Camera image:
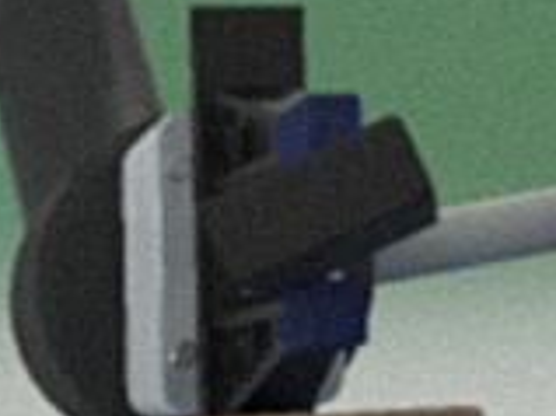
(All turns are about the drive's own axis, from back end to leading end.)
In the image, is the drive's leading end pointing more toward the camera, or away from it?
Toward
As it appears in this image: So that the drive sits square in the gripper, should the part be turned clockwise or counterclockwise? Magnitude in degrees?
Clockwise, 22°
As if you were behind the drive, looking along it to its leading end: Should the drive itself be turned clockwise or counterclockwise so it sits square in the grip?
Counterclockwise
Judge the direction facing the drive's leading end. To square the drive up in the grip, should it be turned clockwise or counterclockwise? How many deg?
Clockwise, 22°
